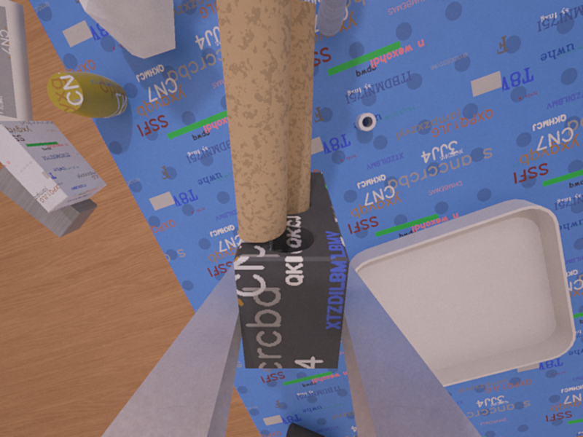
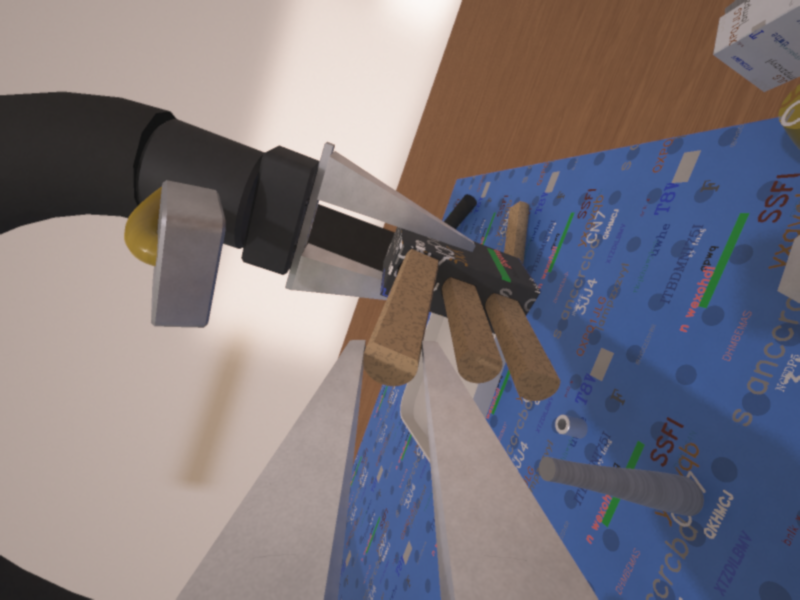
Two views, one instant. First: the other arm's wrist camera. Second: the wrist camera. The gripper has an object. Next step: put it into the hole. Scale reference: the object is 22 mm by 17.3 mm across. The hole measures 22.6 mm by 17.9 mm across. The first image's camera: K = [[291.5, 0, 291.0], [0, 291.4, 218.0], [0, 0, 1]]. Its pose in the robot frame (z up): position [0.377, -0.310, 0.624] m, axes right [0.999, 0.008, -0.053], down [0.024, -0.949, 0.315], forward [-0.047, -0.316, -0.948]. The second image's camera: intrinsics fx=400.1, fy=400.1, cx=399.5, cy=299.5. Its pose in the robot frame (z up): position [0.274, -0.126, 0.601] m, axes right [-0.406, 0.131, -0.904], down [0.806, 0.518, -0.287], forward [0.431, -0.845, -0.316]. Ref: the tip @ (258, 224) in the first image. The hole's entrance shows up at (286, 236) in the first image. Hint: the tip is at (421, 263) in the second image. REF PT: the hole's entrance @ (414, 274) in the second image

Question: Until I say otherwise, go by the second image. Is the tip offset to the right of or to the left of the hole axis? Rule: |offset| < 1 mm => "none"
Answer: right
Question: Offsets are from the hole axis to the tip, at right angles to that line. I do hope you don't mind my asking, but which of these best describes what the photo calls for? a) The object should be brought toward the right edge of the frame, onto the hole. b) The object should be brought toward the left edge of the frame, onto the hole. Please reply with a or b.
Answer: b
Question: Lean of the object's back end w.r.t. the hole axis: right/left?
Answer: left
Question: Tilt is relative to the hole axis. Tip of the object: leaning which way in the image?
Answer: Right
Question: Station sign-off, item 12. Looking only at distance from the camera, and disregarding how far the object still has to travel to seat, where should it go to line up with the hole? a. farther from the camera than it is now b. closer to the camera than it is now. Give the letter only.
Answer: a
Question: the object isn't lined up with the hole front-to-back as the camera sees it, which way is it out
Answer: forward, toward the camera
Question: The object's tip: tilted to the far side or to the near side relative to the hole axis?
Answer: far side
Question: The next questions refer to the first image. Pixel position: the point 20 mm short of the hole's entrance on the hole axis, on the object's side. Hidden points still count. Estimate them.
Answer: (286, 190)
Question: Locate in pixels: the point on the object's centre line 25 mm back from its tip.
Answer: (256, 166)
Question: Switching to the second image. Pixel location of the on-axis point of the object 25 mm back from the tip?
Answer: (416, 278)
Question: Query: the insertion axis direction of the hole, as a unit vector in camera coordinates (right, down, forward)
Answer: [0.00, -0.47, 0.88]
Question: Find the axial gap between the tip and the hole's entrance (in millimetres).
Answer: 5.3
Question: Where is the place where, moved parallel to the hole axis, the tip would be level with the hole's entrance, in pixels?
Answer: (420, 260)
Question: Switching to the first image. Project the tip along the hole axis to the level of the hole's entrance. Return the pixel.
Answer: (259, 235)
